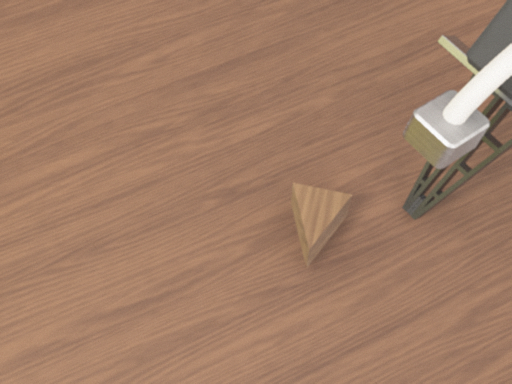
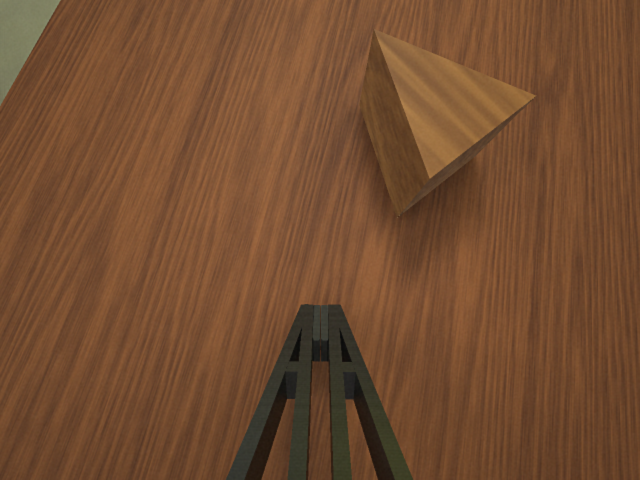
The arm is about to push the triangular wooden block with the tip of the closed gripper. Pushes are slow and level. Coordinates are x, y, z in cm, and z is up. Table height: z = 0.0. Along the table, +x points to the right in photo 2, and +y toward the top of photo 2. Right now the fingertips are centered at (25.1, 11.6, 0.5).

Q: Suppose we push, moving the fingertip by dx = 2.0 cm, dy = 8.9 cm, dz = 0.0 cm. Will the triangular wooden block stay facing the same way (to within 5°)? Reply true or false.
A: false

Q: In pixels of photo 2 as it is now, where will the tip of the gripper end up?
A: (367, 95)

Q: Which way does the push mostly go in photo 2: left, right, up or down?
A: up

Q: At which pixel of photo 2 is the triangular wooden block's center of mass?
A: (424, 132)

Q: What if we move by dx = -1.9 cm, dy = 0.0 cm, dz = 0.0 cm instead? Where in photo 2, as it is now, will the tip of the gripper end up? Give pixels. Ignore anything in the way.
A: (266, 315)

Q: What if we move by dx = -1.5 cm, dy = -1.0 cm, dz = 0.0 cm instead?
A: (276, 346)
